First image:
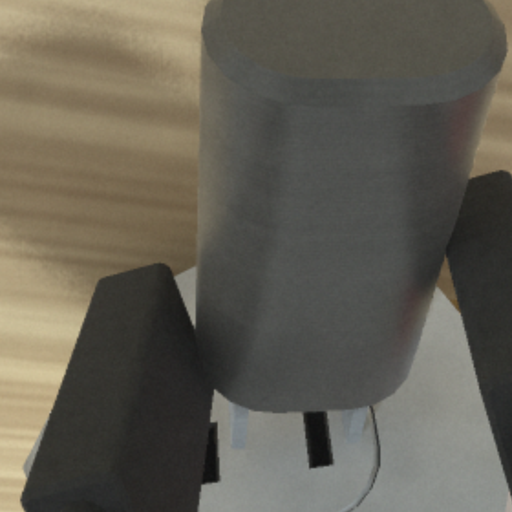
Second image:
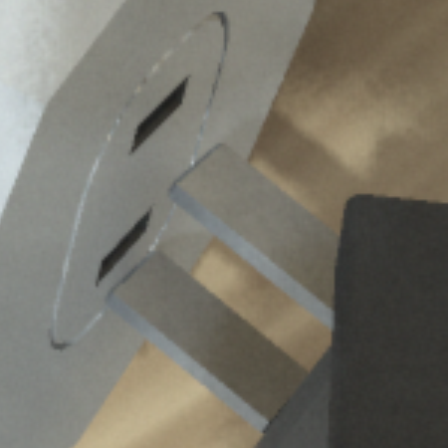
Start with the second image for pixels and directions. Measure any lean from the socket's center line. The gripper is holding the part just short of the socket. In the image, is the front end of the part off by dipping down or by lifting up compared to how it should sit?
up
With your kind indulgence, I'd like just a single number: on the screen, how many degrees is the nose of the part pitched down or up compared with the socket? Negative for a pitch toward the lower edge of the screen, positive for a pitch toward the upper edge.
+11°
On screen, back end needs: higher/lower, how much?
Higher, 11°
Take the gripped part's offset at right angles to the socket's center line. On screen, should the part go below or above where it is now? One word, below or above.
above
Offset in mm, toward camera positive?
-3.6 mm
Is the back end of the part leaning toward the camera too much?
No
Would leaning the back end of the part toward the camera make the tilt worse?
No
